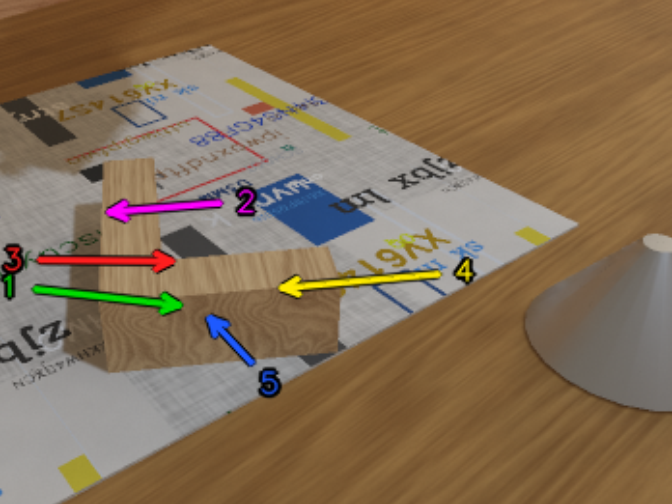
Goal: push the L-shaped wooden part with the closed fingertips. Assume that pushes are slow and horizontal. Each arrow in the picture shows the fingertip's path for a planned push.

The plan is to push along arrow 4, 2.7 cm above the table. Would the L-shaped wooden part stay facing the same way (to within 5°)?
No
